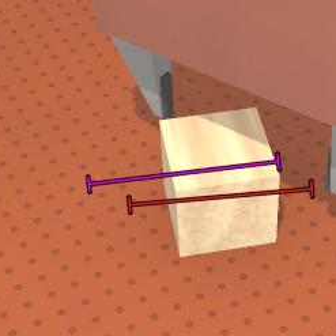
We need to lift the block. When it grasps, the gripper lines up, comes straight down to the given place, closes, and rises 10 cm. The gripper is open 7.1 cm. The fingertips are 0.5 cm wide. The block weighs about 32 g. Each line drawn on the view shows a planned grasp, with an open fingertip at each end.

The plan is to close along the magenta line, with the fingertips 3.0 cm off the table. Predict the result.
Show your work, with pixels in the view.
Open fingertips: (88, 184) and (278, 161)
Way in: clear.
The fingers overlap it by 0.7 cm from their tips.
Width at the pads: 3.7 cm
Once gripped, the pads press on it head-on.
Weight: about 32 g
Center of mass: (218, 181), 0.5 cm horizontally from the middle of where it's gripped
The pads can hold that.
Answer: It's held firmly, and lifts cleanly.
